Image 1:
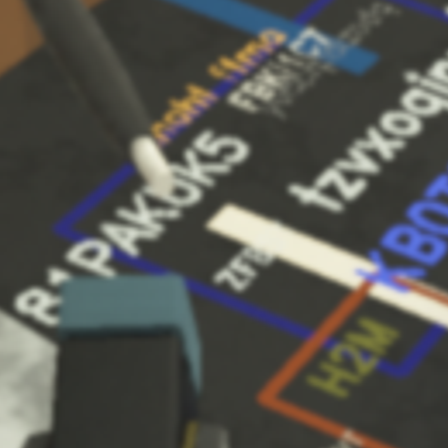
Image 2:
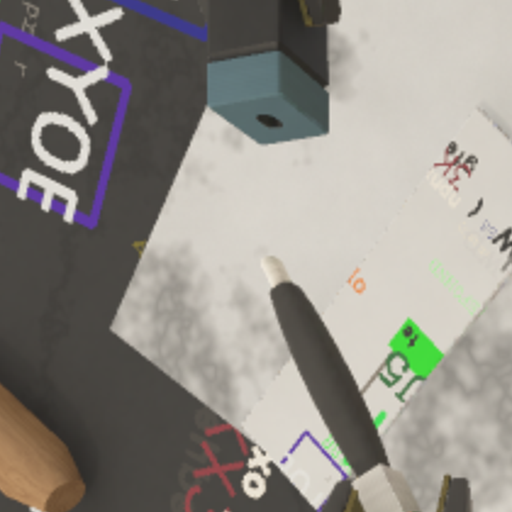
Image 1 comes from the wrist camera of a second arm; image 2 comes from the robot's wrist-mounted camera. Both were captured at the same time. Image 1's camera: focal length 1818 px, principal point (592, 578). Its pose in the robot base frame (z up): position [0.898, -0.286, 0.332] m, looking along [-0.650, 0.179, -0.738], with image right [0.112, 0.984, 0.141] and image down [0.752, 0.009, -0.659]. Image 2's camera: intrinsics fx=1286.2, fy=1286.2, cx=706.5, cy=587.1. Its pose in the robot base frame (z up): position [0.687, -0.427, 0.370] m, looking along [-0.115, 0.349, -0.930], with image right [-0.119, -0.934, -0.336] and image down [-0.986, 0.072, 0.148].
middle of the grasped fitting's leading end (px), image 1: (164, 184)
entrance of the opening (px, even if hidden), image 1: (133, 314)
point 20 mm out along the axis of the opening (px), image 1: (140, 171)
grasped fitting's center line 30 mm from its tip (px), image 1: (56, 11)
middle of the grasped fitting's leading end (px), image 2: (271, 262)
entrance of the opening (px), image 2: (269, 121)
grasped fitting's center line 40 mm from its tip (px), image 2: (376, 477)
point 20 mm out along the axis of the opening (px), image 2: (270, 247)
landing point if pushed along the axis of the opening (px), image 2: (270, 133)
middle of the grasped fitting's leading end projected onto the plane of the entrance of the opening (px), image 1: (157, 332)

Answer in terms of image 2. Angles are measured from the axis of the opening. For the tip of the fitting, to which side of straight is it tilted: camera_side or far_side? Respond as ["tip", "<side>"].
["tip", "far_side"]

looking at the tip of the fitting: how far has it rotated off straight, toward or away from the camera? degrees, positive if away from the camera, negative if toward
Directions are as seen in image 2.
+16.8°

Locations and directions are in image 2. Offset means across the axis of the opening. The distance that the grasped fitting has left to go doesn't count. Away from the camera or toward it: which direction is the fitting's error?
Away from the camera.

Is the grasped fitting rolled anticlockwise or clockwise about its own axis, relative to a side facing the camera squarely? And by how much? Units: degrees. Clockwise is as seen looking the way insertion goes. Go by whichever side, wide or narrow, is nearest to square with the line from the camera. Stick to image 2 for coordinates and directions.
Unclear from this view: somewhere between 14.0° clockwise and 26.0° anticlockwise. I'd look again from closer, or from another side.

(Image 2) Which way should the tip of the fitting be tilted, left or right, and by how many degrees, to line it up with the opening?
Right, 21.5 degrees

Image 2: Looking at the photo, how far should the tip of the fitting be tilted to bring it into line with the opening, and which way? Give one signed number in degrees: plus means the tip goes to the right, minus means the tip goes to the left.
21.5°

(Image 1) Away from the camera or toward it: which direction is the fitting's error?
Away from the camera.

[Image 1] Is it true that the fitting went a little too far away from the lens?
Yes

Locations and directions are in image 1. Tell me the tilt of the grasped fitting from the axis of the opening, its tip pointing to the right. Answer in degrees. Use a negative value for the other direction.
+26.8

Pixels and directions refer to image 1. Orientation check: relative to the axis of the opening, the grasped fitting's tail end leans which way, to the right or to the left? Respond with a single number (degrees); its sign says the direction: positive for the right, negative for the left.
-26.8
